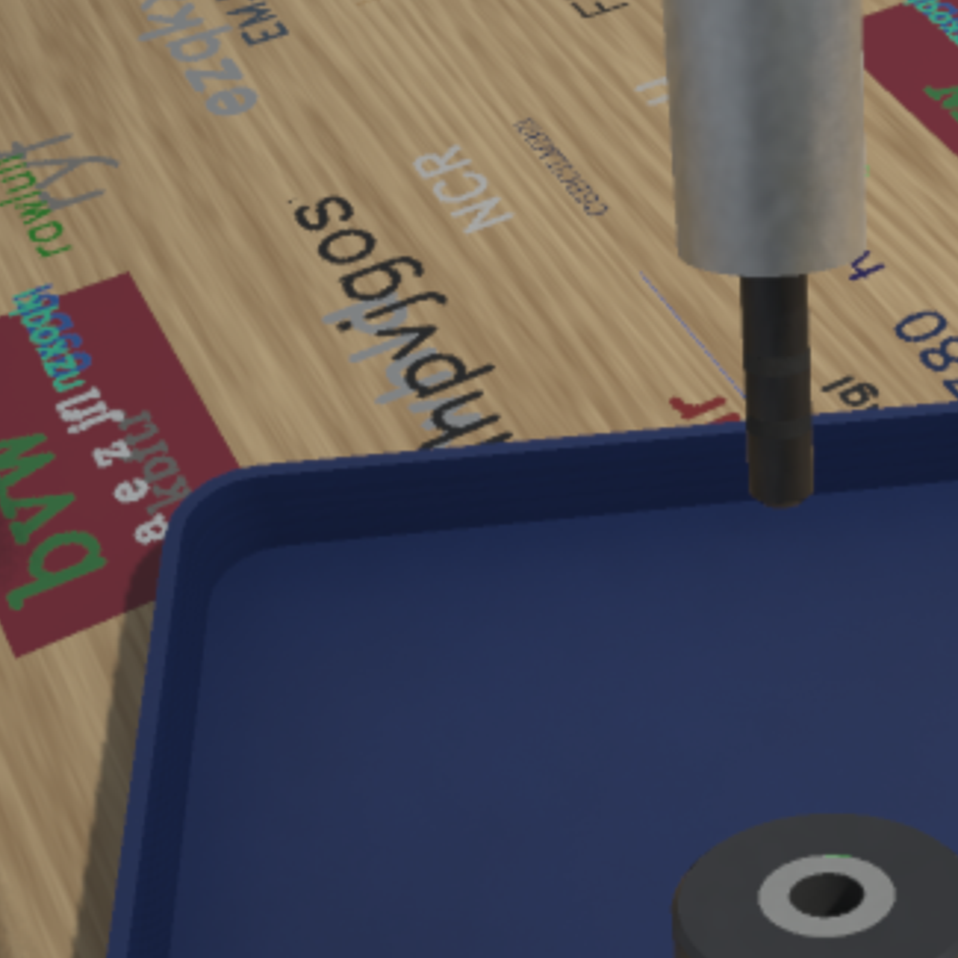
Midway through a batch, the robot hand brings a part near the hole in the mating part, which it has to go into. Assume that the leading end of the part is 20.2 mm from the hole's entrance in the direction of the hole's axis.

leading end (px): (782, 498)
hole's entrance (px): (826, 895)
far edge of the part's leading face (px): (782, 489)
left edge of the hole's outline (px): (788, 896)
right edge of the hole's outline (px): (864, 893)
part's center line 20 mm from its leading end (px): (767, 131)
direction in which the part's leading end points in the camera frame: [0.01, 0.91, 0.40]
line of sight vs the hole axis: 54°
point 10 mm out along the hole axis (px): (822, 736)
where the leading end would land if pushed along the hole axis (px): (792, 816)
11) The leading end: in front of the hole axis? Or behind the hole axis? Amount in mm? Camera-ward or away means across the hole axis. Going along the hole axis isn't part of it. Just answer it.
behind, 8 mm
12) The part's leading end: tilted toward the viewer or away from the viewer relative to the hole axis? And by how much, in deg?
away, 1°
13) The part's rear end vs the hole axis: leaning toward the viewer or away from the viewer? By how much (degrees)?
toward, 1°
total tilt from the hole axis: 1°
